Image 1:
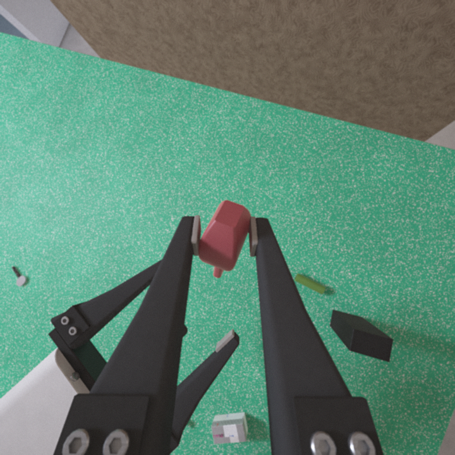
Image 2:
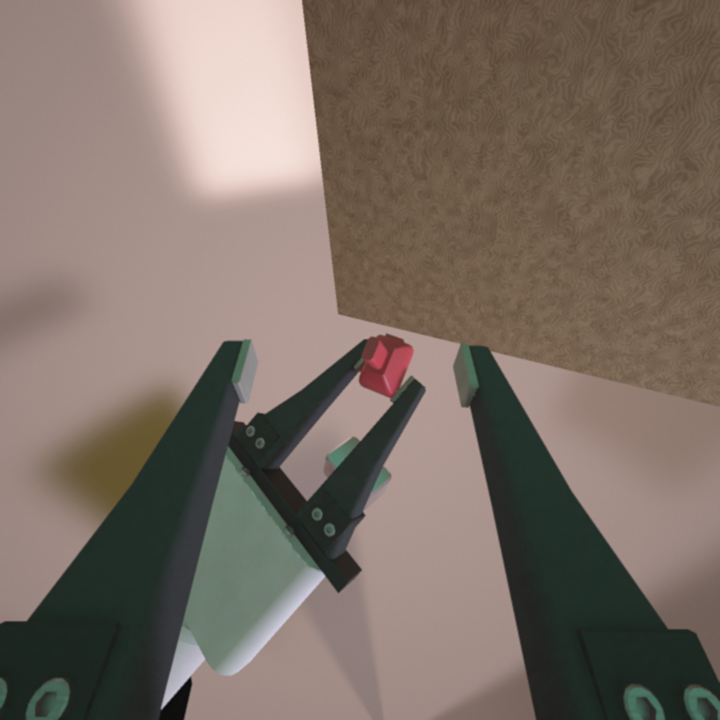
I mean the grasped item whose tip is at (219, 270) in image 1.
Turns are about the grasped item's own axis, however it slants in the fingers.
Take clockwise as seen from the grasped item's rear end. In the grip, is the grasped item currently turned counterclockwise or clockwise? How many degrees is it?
clockwise, 20°
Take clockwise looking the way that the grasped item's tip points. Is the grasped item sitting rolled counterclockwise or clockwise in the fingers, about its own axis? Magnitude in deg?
clockwise, 20°
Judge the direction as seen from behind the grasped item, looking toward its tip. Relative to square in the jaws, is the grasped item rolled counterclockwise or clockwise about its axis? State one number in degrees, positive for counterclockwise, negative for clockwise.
-20
